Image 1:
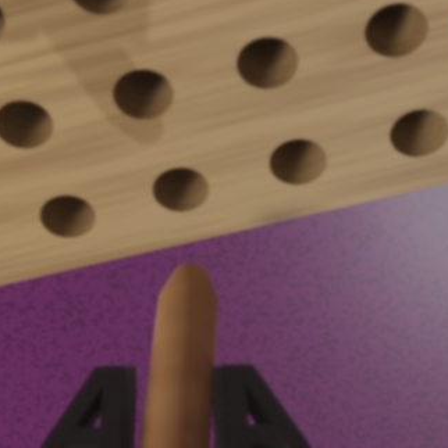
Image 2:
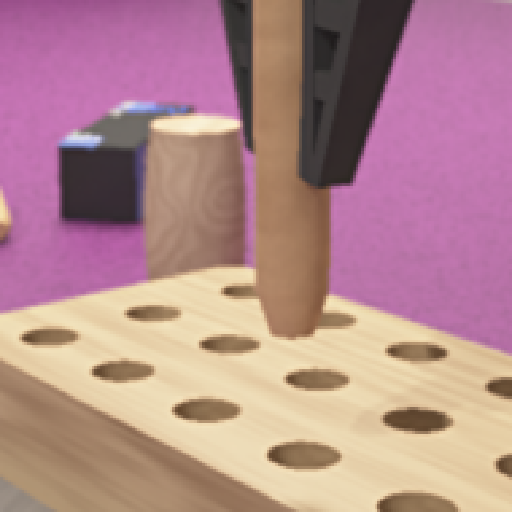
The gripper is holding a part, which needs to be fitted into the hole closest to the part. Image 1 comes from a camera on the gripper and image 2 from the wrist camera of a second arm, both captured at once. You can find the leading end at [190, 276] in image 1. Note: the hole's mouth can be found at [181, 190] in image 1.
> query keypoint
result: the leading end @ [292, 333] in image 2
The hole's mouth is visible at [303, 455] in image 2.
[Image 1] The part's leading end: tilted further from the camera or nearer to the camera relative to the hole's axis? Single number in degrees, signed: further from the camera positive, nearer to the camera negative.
0
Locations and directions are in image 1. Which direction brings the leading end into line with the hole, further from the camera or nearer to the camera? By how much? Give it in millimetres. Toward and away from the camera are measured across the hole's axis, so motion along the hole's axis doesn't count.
Nearer, 2.9 mm
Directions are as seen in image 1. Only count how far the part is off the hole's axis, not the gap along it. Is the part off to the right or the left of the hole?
It's off to the right.
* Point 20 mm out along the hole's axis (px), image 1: [179, 272]
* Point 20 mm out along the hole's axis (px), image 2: [309, 309]
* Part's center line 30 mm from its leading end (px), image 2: [293, 86]
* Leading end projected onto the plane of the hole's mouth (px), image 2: [288, 463]
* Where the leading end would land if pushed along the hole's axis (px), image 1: [190, 202]
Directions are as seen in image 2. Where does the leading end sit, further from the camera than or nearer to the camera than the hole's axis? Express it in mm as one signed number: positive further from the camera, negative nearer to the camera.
-2.8
